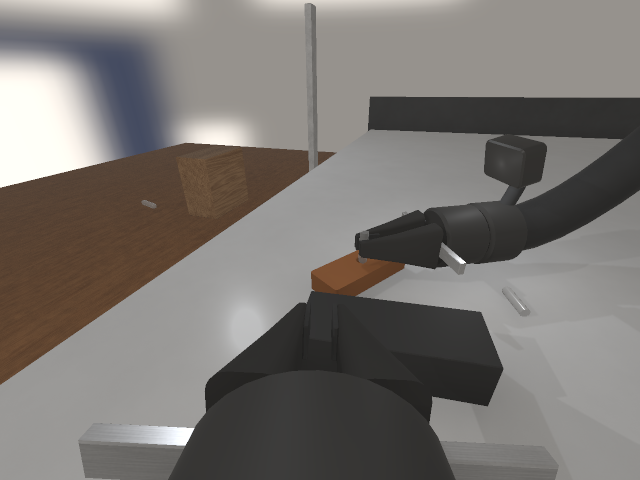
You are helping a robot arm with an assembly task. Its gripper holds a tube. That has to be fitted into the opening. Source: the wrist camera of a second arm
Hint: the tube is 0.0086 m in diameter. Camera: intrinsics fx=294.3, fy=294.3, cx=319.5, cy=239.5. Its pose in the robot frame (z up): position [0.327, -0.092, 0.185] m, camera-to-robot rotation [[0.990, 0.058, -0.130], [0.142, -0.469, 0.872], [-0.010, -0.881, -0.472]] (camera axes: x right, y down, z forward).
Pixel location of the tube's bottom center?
[362, 262]
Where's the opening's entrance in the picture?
[361, 259]
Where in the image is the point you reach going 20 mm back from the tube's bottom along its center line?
[363, 245]
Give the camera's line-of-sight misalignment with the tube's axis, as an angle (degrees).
58°
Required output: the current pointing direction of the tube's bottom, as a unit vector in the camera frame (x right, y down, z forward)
[0.01, 0.88, 0.47]
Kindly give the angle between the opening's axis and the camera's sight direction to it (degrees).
58°
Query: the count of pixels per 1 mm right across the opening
1.0
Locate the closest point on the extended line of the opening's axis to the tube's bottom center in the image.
[361, 258]
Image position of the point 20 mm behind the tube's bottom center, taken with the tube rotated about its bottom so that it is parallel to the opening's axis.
[363, 245]
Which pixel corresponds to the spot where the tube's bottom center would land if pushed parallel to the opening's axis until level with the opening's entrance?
[362, 264]
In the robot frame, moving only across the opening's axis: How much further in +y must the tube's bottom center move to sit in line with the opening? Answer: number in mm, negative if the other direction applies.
9.0
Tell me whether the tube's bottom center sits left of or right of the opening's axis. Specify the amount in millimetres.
Right, 1.2 mm
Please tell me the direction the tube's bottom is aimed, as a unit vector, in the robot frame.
[0.00, 0.00, -1.00]
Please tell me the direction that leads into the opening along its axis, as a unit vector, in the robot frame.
[0.00, 0.00, -1.00]
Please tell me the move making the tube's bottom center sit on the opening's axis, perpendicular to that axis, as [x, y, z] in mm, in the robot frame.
[-1.0, 9.0, 0.0]
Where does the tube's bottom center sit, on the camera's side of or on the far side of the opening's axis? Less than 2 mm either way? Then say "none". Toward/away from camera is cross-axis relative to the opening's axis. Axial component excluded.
Camera's side
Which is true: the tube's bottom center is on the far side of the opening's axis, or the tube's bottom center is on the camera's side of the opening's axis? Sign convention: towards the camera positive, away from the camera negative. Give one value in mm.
9.0
